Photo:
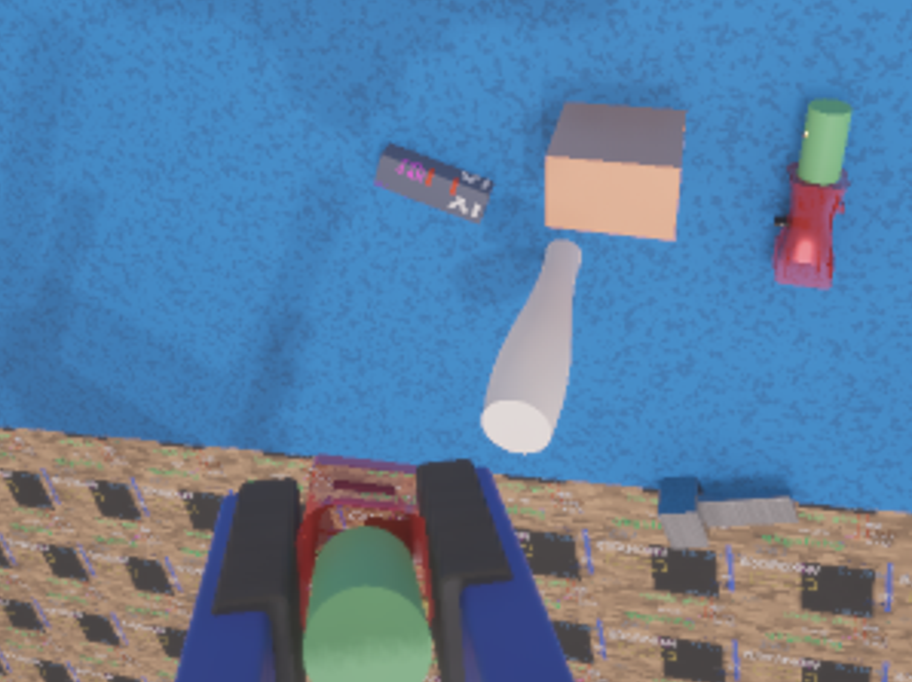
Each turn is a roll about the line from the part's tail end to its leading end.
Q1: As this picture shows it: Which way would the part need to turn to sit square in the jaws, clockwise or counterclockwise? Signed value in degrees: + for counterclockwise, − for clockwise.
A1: 12.0
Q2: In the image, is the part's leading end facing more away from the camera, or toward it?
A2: away
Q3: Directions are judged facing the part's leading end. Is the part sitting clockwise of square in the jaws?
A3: no
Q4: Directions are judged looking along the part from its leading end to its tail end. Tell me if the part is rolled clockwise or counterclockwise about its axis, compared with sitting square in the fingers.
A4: counterclockwise
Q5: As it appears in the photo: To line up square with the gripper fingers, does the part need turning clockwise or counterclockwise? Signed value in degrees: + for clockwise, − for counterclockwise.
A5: -12.0
